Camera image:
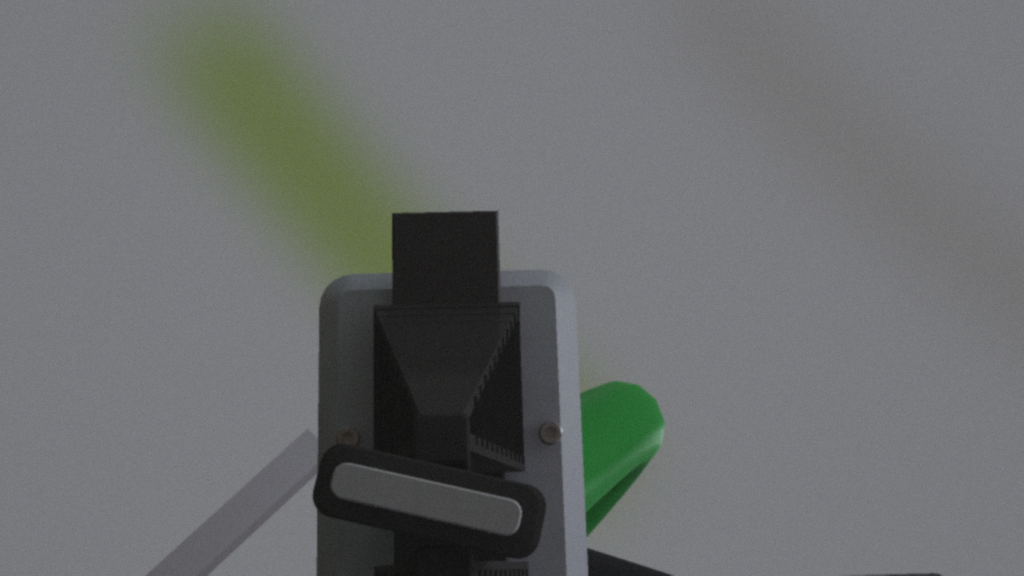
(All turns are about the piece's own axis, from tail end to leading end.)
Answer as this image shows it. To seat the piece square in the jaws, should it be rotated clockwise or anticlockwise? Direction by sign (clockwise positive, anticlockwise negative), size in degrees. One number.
-14
